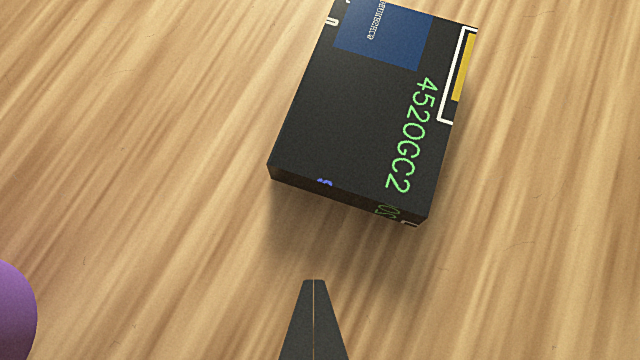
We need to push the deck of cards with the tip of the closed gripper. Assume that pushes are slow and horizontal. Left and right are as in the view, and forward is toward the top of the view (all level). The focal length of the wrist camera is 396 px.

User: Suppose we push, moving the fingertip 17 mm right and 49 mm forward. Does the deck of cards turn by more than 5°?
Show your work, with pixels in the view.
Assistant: The push goes from (313, 283) to (354, 161).
In the view, it goes mostly up.
The center of mass is at (375, 102).
The push's line passes through the center of mass.
Pushing up, through the center of mass, slides it with almost no turn.
Answer: No
